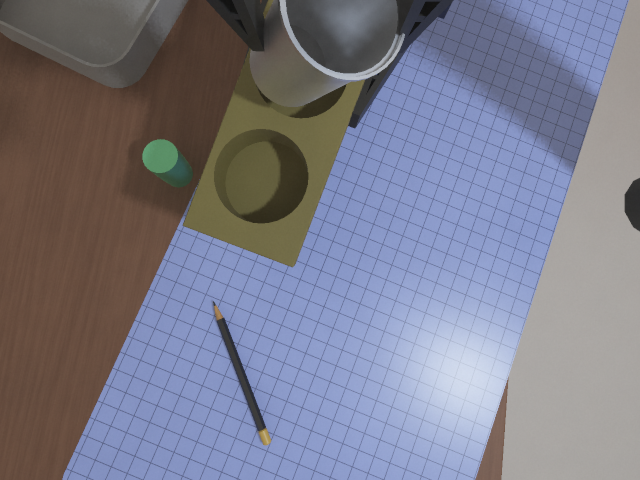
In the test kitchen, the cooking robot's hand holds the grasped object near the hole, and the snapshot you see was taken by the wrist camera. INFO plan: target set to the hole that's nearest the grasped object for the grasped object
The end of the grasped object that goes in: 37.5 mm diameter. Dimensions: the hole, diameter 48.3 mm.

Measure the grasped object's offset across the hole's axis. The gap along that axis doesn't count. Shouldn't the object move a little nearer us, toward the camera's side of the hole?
No
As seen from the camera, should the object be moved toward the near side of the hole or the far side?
far
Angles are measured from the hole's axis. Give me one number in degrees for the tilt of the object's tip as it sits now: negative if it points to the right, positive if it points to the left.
+19°
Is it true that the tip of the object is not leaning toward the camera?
Yes
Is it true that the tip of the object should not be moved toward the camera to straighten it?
No
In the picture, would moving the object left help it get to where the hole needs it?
No
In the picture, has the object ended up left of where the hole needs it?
Yes
